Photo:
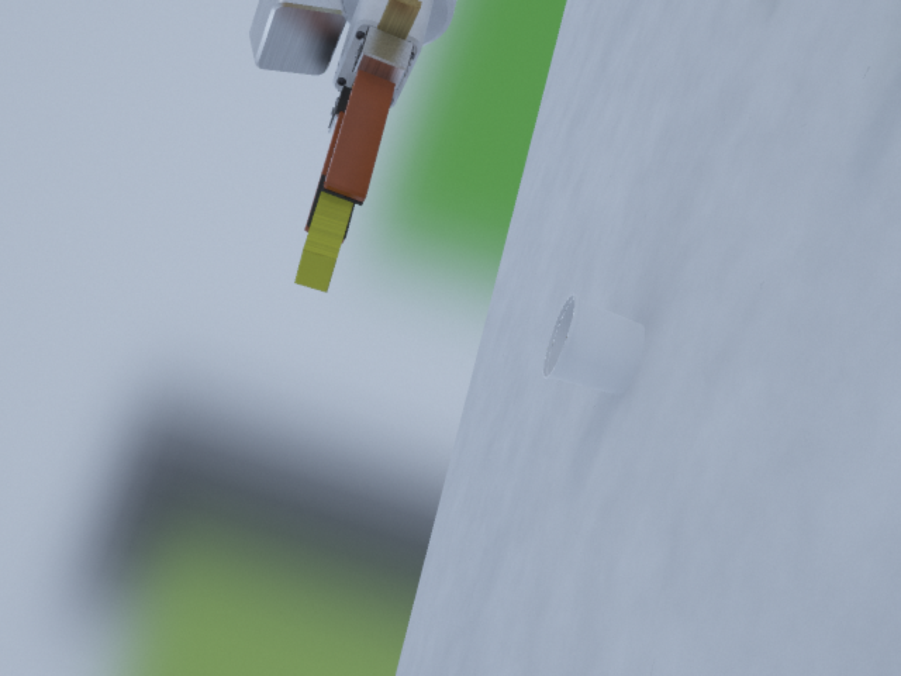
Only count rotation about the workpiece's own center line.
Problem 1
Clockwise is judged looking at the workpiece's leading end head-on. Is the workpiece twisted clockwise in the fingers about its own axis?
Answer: no

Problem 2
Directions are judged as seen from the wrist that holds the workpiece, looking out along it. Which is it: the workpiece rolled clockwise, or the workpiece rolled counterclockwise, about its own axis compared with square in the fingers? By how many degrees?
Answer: clockwise, 6°
